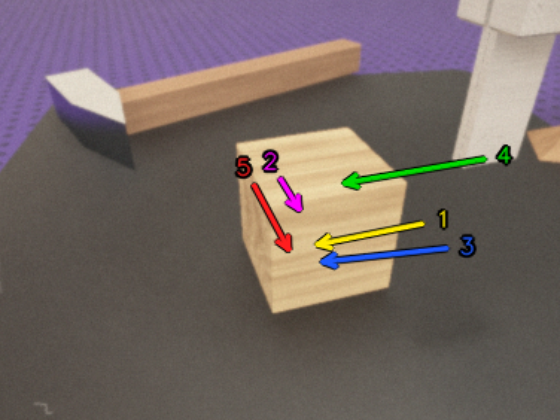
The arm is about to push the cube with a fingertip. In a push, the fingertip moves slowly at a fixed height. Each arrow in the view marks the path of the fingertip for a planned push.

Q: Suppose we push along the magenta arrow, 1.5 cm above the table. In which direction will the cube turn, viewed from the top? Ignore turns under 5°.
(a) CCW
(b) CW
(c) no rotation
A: c
